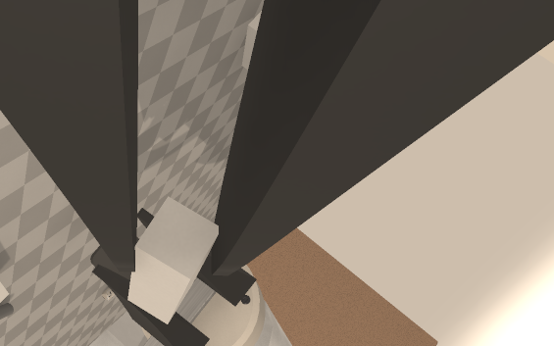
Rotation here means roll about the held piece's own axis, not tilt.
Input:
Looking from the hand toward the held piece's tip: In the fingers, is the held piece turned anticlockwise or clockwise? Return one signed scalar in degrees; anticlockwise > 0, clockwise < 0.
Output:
-30

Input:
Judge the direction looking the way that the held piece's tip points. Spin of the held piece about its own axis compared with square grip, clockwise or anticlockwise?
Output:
clockwise

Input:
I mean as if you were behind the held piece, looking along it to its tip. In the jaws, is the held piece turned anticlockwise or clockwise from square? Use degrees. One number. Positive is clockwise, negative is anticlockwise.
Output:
+30
